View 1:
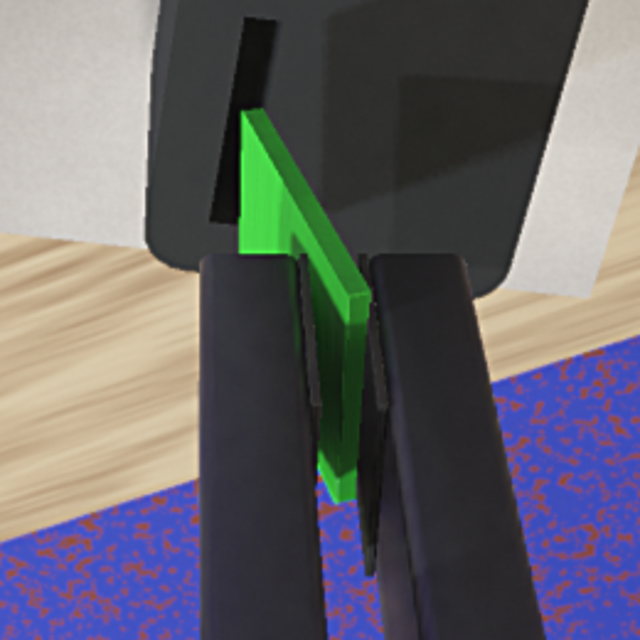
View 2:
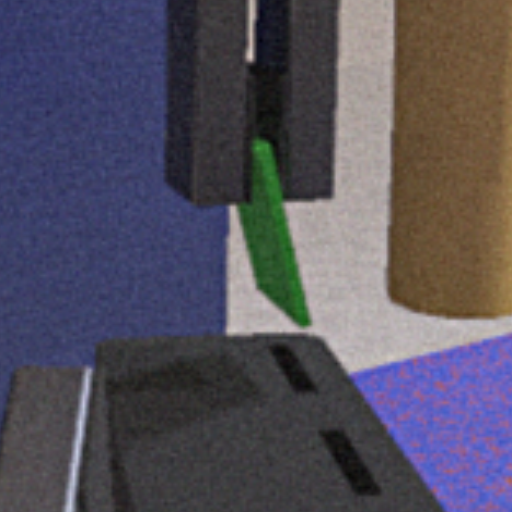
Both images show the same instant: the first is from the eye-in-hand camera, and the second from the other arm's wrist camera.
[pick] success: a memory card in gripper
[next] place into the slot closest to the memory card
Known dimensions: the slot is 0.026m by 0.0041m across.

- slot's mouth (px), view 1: (245, 125)
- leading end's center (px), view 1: (249, 208)
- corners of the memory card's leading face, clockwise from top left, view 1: (242, 110), (262, 107), (257, 300), (238, 303)
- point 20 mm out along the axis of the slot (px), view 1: (249, 233)
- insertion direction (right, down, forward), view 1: [-0.01, -0.55, 0.84]
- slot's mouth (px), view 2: (291, 367)
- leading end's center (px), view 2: (283, 307)
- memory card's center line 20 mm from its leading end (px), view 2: (257, 200)
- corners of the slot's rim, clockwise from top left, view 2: (266, 345), (289, 344), (319, 392), (295, 393)
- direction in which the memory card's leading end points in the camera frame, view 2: [0.22, 0.91, 0.36]
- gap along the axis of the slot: 9.6 mm
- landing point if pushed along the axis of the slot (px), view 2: (282, 360)
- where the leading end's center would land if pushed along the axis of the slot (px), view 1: (247, 158)
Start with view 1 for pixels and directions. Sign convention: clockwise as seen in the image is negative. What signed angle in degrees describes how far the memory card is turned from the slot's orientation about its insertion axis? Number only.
8
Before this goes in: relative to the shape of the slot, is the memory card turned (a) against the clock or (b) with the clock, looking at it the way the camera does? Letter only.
a
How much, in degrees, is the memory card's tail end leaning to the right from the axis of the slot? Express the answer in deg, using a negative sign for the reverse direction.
15
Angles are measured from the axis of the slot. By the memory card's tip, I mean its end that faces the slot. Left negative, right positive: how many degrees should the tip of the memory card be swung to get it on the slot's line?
15°
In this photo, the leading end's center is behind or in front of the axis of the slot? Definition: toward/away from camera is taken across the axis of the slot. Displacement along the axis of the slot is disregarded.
behind
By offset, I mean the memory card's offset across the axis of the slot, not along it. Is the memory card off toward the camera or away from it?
away
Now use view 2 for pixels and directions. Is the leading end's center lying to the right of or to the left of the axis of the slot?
left
